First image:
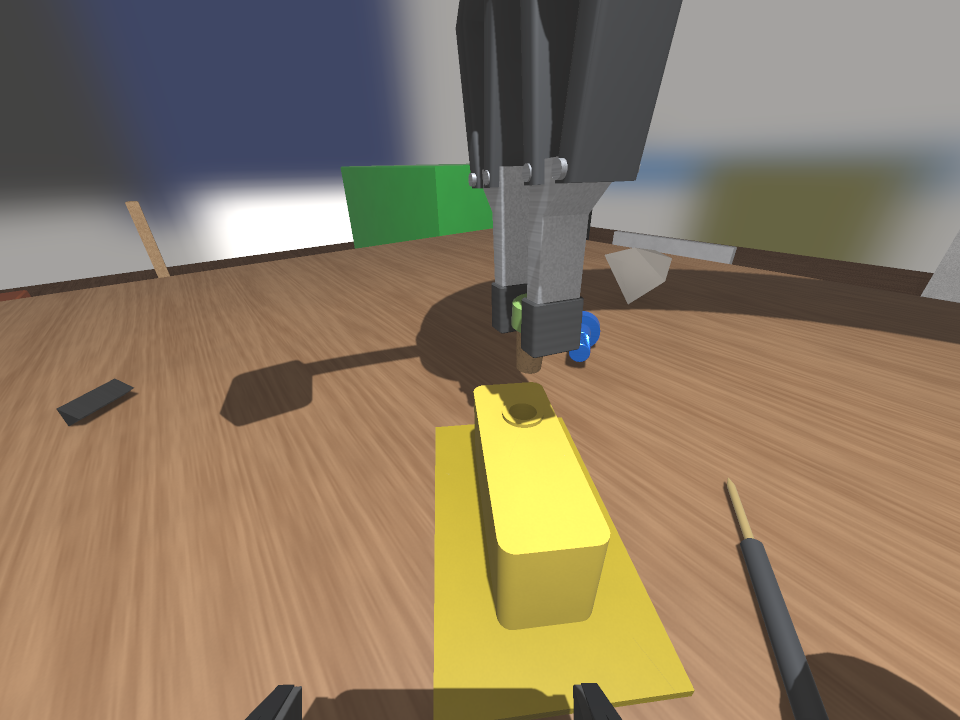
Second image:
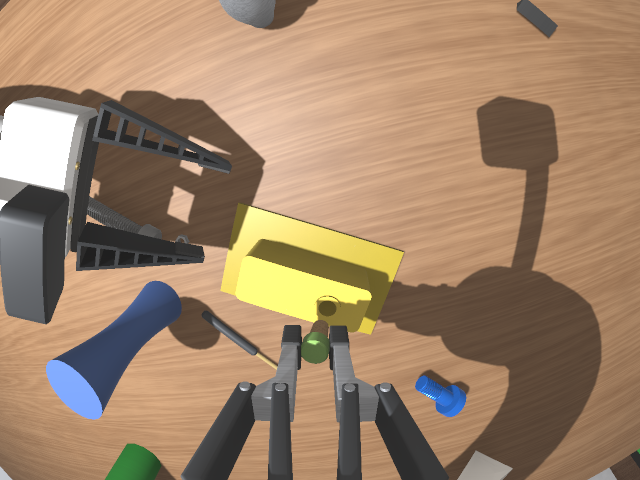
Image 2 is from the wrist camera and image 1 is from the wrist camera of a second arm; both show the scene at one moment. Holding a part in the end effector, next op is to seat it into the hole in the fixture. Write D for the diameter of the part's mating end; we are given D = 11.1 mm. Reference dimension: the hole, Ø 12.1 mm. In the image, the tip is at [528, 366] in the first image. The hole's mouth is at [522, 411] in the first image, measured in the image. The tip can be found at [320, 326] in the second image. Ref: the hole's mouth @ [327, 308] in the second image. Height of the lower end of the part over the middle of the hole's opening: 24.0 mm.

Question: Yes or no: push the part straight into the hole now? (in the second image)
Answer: No. Tilt the part's back end 4° to the right, pivoting on its tip. Shift the part 3.1 mm to the right. Then push it straight in.
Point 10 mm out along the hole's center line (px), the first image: [523, 392]
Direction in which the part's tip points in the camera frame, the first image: [0.00, 0.84, 0.54]
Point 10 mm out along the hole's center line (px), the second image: [326, 315]
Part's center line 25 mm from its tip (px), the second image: [314, 349]
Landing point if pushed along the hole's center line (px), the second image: [322, 308]
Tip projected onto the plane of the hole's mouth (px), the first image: [525, 415]
